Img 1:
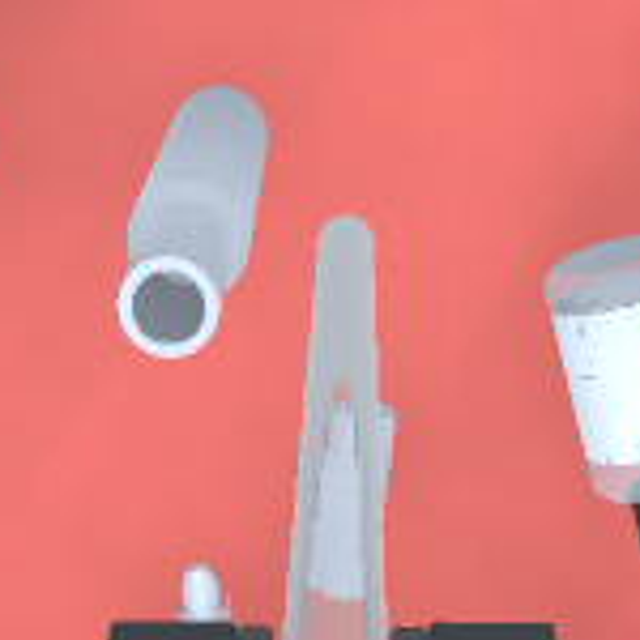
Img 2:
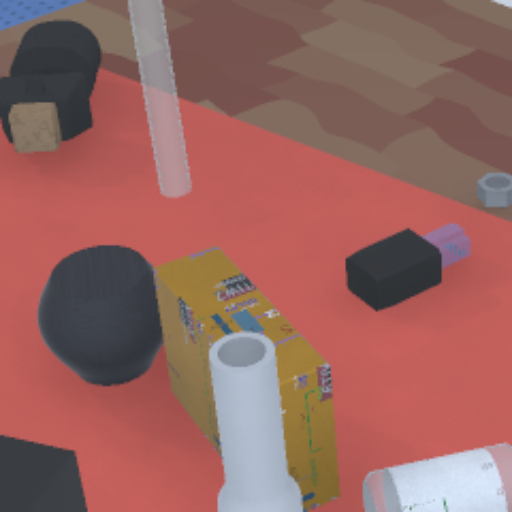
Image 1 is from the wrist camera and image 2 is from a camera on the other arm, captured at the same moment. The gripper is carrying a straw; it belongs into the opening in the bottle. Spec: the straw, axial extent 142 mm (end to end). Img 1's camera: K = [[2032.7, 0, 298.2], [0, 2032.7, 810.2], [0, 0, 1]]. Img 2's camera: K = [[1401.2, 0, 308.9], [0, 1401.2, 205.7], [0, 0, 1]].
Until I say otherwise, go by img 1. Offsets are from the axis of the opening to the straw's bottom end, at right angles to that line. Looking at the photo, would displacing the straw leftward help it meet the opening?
Yes
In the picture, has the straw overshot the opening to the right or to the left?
It has overshot to the right.
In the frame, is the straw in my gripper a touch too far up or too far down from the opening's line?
up
